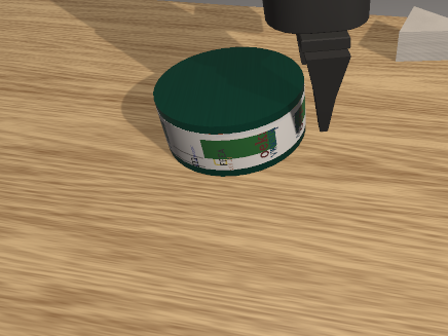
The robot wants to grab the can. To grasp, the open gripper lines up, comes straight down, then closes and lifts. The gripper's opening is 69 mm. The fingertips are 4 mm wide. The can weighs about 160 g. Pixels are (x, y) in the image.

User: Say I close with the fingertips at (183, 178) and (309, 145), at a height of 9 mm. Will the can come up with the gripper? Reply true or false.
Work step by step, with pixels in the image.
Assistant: Way in: clear.
The fingers overlap it by 26 mm from their tips.
They meet a corner or a slope.
That's too steep for friction to hold.
Answer: false
